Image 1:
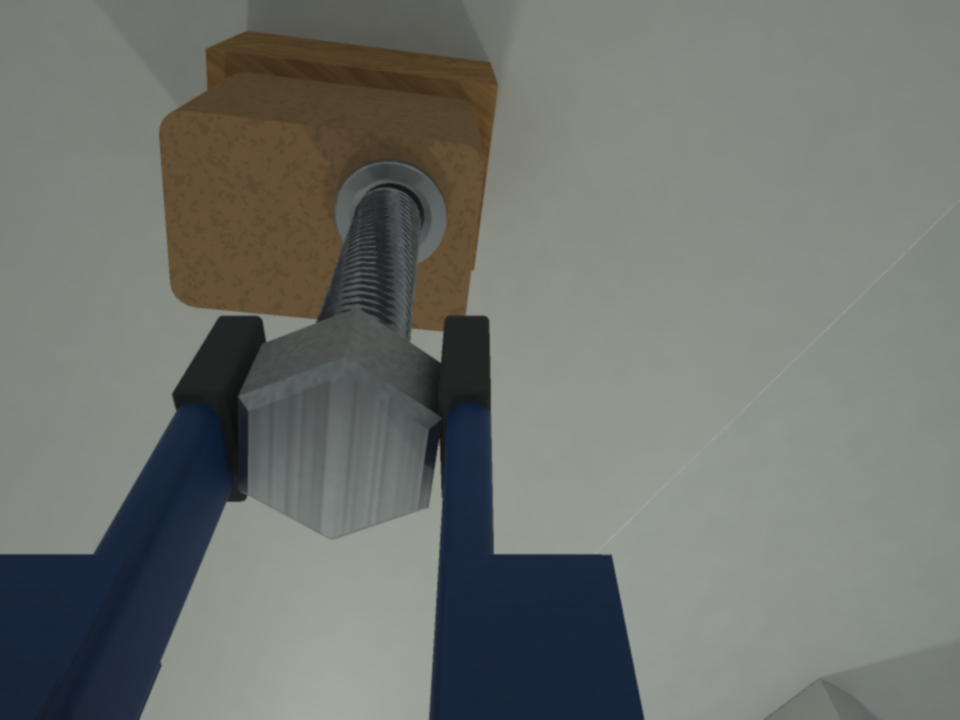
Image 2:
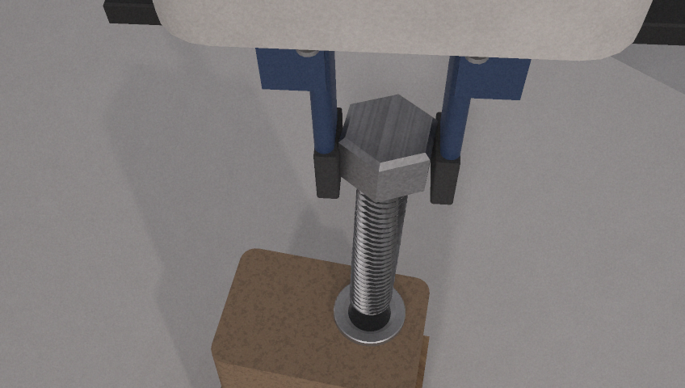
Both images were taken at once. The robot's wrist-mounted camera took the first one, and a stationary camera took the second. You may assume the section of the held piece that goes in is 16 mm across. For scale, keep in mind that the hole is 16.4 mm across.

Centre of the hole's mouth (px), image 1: (390, 218)
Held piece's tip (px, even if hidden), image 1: (387, 218)
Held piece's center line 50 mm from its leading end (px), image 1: (368, 307)
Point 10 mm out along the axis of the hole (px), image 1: (387, 231)
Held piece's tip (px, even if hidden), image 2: (370, 297)
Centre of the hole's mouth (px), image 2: (369, 309)
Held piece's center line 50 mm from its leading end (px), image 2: (378, 222)
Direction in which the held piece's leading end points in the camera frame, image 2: [-0.02, 0.59, 0.81]
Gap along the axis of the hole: 6.3 mm
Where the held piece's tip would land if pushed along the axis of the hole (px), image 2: (369, 305)
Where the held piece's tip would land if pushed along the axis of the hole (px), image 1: (389, 210)

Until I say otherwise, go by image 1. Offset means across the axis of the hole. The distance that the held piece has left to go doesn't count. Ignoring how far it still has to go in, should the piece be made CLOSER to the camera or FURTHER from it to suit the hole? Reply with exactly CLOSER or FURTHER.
FURTHER

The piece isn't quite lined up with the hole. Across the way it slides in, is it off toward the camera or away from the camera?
toward

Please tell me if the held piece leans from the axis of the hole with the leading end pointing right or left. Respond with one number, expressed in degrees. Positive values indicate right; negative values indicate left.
0

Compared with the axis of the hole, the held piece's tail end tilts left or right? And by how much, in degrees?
0 degrees
